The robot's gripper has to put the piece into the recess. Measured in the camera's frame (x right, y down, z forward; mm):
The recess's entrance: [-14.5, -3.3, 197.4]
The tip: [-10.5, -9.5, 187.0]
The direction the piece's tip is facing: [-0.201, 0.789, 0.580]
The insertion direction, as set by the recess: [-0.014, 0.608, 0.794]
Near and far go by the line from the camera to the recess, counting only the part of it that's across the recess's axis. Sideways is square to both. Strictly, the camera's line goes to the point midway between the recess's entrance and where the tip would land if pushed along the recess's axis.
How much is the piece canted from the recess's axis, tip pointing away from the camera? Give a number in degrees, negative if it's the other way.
-15
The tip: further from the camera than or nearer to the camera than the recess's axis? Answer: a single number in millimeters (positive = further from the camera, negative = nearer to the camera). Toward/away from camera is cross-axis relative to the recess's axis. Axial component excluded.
-1.8
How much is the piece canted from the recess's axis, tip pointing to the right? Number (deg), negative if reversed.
-12
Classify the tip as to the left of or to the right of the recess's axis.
Right
